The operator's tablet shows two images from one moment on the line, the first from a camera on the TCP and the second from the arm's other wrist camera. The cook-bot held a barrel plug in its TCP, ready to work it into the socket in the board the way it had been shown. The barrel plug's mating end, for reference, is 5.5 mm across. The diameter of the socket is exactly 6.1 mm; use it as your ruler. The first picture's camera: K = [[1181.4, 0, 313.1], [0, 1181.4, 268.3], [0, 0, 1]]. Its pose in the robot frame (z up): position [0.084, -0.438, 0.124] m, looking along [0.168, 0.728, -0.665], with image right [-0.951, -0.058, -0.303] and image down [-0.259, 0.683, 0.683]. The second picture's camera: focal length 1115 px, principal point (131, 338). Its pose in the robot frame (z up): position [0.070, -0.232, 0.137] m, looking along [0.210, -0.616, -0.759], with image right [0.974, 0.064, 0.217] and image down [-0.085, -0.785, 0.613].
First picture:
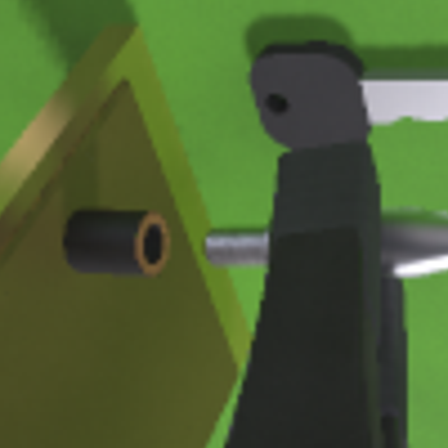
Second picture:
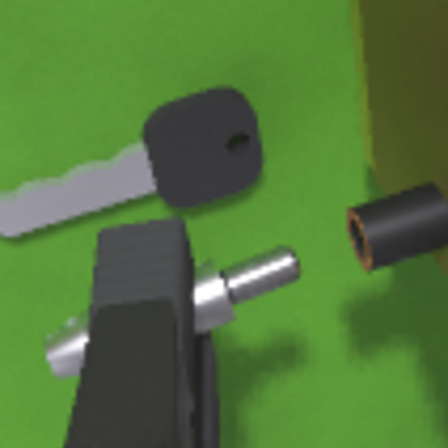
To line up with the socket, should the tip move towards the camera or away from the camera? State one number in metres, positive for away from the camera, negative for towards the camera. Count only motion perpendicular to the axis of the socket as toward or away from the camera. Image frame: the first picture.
0.000
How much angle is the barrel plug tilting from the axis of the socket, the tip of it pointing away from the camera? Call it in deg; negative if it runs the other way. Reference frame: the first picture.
4
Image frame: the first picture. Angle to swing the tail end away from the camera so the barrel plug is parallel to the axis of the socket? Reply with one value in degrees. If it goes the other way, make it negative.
4
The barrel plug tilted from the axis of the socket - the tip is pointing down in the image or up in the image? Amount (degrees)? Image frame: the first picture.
Down, 4 deg
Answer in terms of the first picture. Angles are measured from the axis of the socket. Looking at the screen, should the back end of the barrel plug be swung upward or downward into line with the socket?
downward
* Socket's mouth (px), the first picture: (153, 244)
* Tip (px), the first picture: (210, 247)
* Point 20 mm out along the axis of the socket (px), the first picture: (281, 250)
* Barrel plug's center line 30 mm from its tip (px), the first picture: (411, 242)
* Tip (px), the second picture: (296, 260)
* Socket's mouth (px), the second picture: (358, 240)
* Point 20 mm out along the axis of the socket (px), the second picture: (223, 283)
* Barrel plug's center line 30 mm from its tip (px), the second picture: (98, 340)
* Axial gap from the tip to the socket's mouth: 0.009 m
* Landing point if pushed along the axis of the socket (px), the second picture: (358, 240)
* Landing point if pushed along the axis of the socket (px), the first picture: (153, 244)
